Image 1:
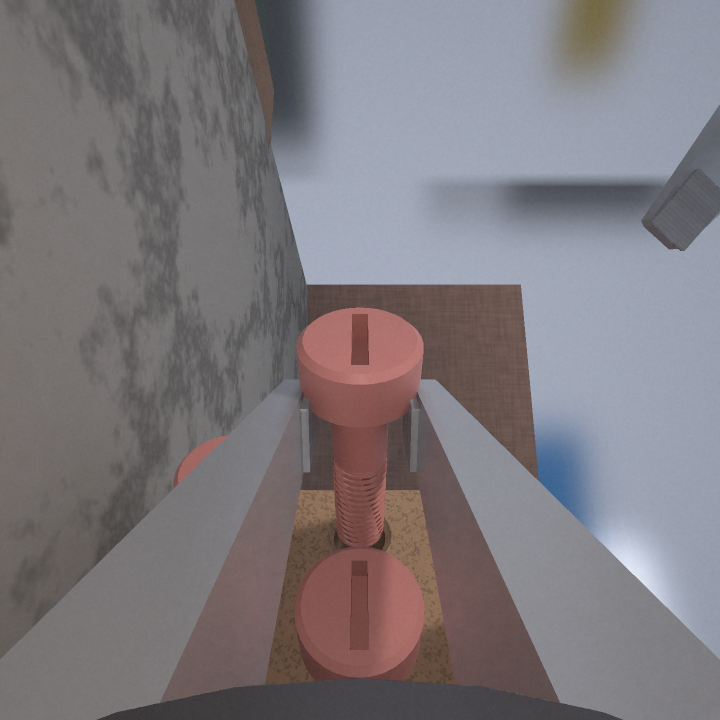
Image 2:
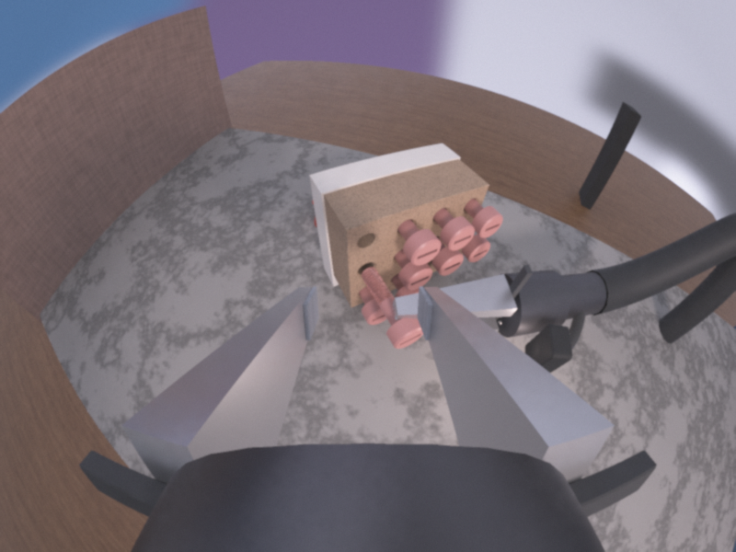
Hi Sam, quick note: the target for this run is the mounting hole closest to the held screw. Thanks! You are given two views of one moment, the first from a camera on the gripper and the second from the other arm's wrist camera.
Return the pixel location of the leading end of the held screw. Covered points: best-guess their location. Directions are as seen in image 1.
(359, 528)
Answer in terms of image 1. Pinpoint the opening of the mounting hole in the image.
(359, 533)
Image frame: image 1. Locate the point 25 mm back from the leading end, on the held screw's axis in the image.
(359, 480)
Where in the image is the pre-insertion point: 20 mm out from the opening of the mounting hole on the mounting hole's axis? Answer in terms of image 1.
(359, 496)
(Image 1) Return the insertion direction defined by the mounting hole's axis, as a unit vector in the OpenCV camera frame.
[0.00, 0.79, 0.61]
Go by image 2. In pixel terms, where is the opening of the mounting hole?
(366, 270)
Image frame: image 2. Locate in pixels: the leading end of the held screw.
(368, 272)
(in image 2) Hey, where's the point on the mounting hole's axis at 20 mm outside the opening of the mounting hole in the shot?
(376, 285)
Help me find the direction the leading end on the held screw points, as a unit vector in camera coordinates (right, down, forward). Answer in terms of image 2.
[-0.46, -0.73, 0.51]
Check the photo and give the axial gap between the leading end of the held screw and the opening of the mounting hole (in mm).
3 mm
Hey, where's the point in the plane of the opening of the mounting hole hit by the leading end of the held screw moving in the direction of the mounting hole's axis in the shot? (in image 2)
(366, 269)
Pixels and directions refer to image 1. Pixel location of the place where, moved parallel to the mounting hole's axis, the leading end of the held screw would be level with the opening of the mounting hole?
(359, 533)
